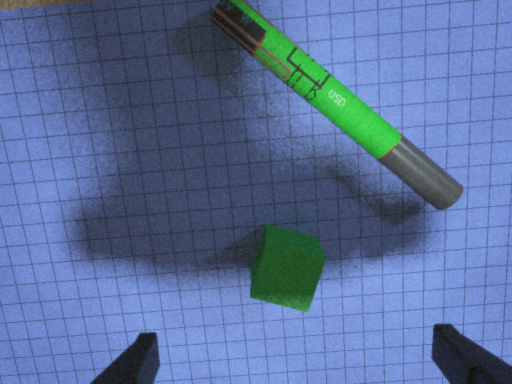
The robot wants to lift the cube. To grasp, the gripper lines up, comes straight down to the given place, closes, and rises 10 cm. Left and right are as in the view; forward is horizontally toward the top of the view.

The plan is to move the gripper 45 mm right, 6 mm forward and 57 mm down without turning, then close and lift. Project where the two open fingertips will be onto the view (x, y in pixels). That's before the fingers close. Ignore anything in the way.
[279, 267] and [468, 260]

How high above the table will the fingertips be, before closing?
11 mm

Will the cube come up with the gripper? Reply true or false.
false
